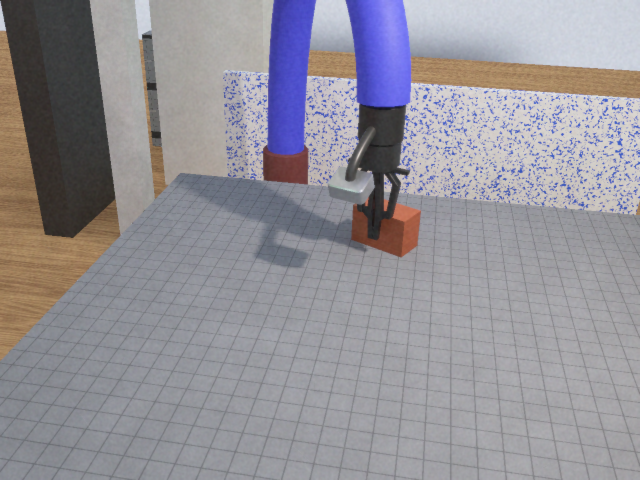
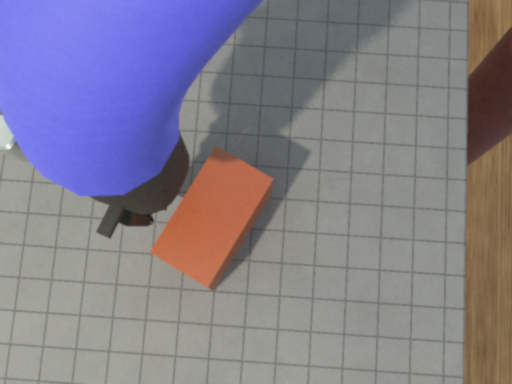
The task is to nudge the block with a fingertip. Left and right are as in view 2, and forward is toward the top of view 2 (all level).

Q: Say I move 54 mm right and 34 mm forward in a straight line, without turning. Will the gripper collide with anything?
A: Yes
